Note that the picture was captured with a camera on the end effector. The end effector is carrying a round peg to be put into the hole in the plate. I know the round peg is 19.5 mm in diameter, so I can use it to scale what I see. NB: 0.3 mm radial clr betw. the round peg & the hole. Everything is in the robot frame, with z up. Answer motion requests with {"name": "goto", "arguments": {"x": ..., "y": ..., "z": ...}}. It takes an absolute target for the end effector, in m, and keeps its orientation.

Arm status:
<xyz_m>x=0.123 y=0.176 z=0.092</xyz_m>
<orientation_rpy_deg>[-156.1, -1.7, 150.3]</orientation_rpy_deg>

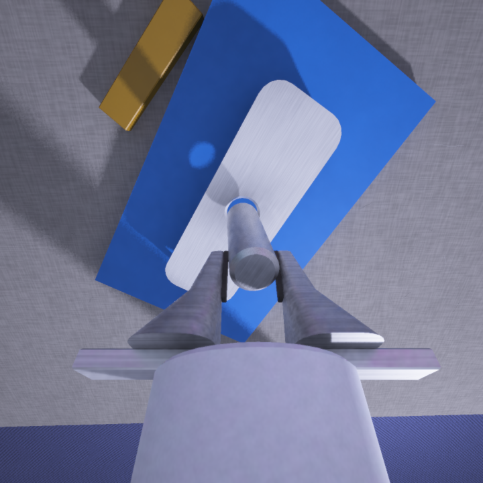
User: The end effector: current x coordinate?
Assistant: 0.123
